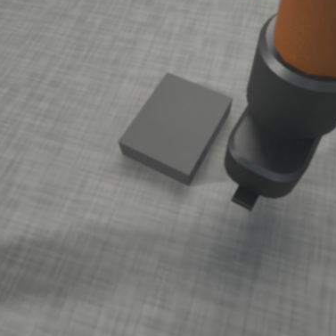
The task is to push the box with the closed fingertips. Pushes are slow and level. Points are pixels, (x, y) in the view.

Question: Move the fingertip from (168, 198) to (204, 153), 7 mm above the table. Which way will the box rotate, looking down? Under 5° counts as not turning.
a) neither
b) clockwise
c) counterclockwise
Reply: c
